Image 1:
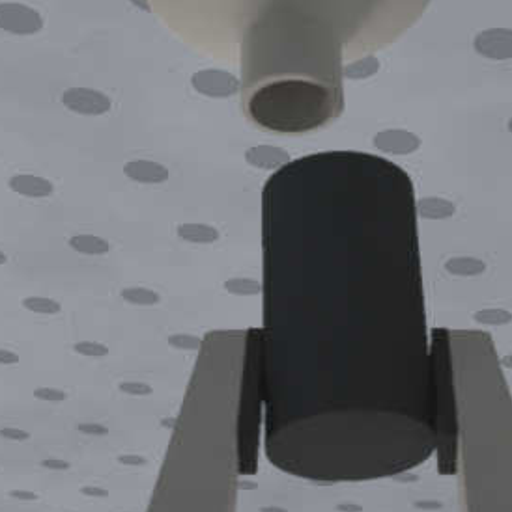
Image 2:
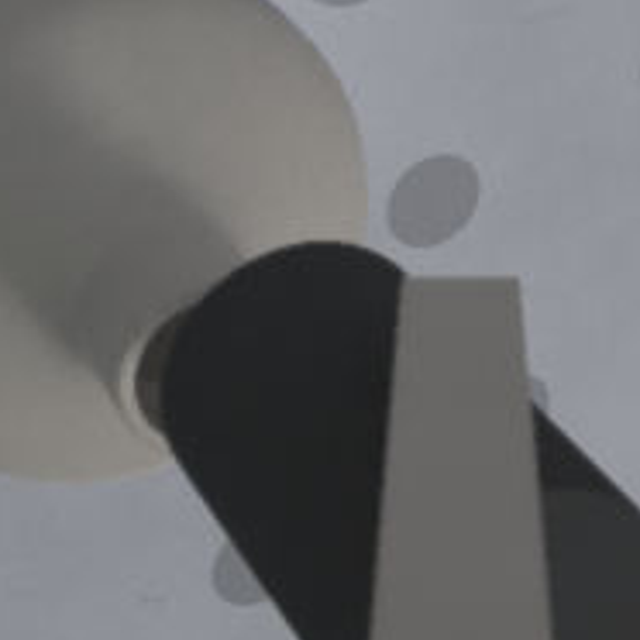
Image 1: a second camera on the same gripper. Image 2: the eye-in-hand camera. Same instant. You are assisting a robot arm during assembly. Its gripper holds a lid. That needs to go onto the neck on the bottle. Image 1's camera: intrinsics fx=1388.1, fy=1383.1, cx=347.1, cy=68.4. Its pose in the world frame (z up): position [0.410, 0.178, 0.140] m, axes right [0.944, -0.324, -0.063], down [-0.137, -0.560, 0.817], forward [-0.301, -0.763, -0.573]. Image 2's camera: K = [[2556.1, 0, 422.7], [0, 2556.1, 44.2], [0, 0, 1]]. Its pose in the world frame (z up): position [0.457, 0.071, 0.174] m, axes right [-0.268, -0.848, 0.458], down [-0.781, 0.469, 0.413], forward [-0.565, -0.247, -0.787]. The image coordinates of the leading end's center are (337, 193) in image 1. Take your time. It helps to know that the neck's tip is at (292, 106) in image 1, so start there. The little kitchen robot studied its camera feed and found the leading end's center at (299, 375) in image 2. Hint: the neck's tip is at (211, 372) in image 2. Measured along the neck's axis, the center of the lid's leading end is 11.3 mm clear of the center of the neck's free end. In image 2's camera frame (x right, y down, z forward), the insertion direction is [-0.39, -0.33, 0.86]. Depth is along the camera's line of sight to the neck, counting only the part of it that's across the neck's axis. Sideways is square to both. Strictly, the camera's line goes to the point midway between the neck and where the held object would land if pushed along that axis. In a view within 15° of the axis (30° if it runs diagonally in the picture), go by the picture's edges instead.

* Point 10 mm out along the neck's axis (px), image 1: (293, 176)
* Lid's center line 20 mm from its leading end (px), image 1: (345, 351)
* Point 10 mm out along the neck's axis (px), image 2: (265, 446)
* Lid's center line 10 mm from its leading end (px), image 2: (364, 453)
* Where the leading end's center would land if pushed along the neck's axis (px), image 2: (236, 295)
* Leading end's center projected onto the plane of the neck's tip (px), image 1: (334, 115)
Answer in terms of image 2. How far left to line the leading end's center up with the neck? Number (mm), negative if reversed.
+4
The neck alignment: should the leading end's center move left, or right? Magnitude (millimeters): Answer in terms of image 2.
4 mm left
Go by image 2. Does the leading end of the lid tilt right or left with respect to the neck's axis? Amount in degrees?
1° left
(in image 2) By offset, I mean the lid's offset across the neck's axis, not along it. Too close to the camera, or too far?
Too close.
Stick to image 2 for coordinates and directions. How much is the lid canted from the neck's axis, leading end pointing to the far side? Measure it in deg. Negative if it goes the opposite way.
0
